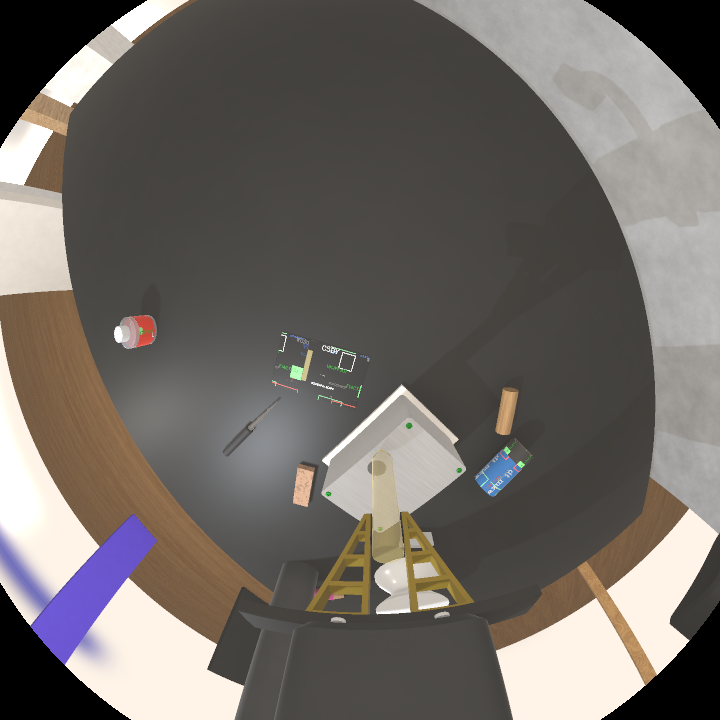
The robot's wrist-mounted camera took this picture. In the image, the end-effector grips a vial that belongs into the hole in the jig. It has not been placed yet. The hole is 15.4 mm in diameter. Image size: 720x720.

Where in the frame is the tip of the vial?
(381,450)

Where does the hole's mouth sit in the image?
(376,468)

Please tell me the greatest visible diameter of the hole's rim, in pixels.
19 px

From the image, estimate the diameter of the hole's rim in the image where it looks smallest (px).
15 px

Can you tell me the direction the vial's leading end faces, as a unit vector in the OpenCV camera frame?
[0.02, -0.21, 0.98]

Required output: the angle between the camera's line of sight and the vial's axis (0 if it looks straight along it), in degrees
31 degrees

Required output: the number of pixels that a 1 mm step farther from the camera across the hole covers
1.0

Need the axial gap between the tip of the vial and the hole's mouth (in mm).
0 mm

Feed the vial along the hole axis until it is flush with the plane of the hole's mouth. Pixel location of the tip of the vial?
(381,450)

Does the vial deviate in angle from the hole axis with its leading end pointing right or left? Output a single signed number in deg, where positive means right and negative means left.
-1

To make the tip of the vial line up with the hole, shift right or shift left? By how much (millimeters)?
Left, 4 mm

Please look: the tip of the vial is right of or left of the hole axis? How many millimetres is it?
Right, 4 mm

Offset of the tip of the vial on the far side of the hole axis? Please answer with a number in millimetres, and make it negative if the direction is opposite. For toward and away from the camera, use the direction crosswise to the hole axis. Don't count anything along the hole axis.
-16

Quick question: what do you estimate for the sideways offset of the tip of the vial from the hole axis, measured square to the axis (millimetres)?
17 mm
